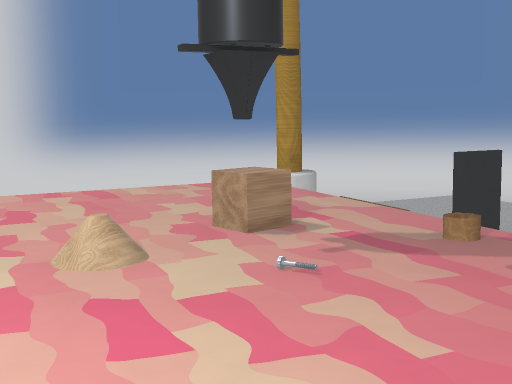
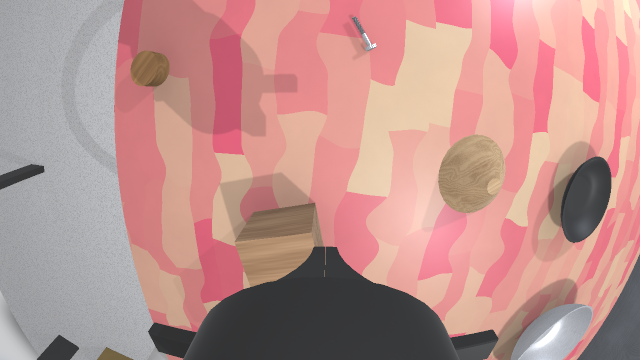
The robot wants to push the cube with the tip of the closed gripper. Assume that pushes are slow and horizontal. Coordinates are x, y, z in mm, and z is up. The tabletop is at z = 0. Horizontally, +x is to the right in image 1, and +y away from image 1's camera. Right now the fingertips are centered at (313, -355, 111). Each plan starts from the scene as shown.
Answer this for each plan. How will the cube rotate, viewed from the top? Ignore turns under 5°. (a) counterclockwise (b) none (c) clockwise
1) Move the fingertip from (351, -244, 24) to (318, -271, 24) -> a
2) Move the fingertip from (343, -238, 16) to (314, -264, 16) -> a
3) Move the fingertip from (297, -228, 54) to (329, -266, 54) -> c
